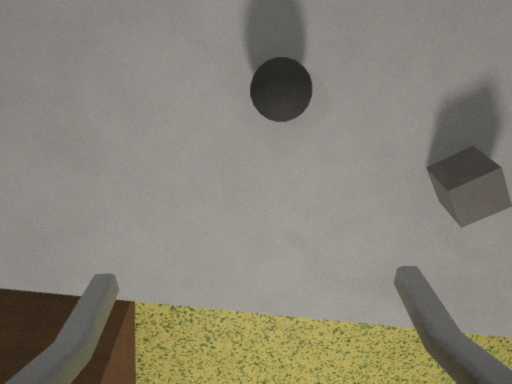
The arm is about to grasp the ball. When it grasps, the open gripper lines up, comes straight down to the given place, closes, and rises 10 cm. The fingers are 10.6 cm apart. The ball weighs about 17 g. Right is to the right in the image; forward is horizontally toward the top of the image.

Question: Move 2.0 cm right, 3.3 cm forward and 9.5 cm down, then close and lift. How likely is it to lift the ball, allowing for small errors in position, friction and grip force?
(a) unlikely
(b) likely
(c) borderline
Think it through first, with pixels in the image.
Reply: Open fingertips: [194, 117] and [382, 112]
Their height above the table: 4.3 cm
Way in: clear.
Between the pads: nothing. They close 0.5 cm short of it.
Answer: a

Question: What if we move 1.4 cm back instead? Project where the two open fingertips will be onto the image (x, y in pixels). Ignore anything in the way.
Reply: [124, 308] and [388, 301]
